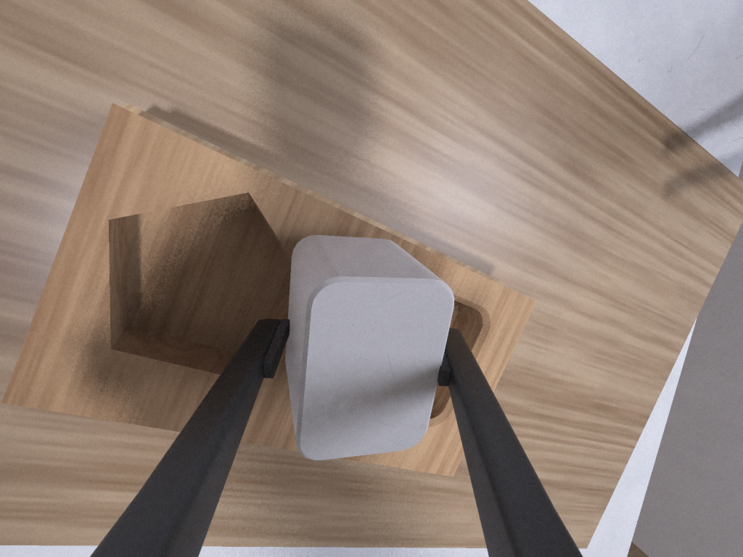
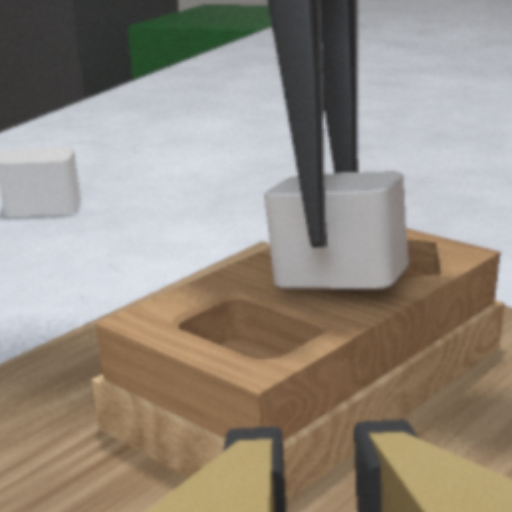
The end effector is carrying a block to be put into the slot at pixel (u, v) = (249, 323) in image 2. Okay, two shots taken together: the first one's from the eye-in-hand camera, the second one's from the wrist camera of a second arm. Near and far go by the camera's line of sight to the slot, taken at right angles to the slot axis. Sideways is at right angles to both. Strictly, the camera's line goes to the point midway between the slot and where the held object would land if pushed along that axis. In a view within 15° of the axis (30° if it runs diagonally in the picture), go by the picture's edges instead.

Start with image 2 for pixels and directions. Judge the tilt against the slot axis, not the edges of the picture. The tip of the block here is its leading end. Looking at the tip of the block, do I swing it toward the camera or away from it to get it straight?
Away
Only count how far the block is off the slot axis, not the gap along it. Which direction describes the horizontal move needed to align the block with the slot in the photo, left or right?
Left
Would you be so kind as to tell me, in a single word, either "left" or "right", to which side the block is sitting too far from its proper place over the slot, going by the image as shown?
right
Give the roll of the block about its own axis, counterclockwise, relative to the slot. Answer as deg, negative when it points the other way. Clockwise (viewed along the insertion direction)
20
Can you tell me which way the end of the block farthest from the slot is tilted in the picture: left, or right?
Left
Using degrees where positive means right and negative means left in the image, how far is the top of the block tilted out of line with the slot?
-5°
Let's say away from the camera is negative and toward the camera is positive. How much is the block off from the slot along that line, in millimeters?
-27.6 mm
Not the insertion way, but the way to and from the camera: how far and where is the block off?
27.6 mm too far from the camera
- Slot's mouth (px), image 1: (432, 360)
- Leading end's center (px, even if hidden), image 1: (342, 309)
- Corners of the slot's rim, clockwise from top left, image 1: (422, 287), (491, 316), (440, 425), (367, 408)
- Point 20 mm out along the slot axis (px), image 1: (462, 386)
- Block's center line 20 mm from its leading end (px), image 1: (358, 342)
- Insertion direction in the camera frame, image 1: [-0.35, -0.23, 0.91]
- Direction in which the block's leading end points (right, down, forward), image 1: [-0.27, -0.35, 0.90]
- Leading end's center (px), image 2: (341, 275)
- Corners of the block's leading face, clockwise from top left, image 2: (272, 288), (301, 263), (409, 262), (388, 289)
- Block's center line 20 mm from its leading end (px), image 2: (337, 223)
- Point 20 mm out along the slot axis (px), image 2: (247, 271)
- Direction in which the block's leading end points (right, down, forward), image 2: [0.12, 0.90, 0.41]
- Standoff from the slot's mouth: 6.3 mm
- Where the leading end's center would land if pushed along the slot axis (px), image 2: (341, 290)
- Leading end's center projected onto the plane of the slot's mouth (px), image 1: (337, 303)
